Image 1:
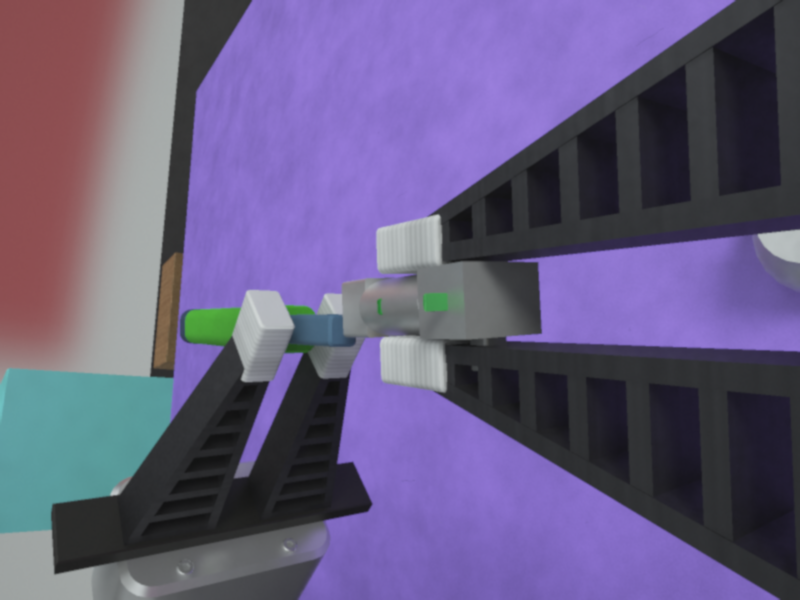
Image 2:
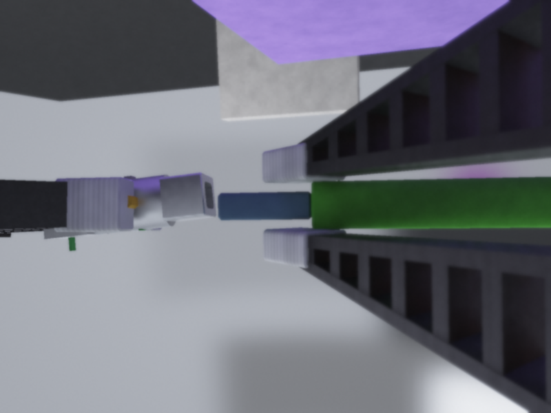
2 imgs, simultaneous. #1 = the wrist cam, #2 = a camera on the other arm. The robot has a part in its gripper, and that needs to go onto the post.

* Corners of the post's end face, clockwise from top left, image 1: (332, 317), (355, 317), (355, 343), (331, 344)
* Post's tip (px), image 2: (220, 206)
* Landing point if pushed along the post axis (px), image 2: (224, 195)
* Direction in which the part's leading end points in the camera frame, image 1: [-0.49, 0.04, 0.87]
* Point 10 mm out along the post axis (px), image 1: (366, 331)
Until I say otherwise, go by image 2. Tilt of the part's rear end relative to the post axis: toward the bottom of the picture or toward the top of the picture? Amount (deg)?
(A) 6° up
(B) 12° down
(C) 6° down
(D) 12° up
C
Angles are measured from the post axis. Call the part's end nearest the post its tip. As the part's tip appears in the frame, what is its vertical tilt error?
Tip tilted up
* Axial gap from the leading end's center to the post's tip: 5 mm
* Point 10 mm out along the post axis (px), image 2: (186, 207)
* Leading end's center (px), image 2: (209, 195)
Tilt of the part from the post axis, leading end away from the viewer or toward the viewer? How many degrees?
Toward, 1°
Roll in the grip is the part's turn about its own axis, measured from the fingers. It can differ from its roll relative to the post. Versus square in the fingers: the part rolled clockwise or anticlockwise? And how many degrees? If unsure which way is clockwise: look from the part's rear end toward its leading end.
0°
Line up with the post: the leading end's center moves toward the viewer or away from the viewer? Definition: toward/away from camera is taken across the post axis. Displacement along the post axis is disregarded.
Toward
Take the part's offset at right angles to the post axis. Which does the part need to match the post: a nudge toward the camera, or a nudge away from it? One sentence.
It needs a nudge toward the camera.
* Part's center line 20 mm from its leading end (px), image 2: (145, 203)
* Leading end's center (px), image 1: (366, 308)
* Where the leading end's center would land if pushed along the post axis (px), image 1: (356, 309)
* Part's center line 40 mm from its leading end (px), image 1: (467, 301)
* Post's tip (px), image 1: (343, 330)
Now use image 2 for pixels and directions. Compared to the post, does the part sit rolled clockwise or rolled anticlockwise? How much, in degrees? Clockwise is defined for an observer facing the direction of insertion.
Anticlockwise, 3°
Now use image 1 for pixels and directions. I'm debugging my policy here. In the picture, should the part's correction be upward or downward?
Downward
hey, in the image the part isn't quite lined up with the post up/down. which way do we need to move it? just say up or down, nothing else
down
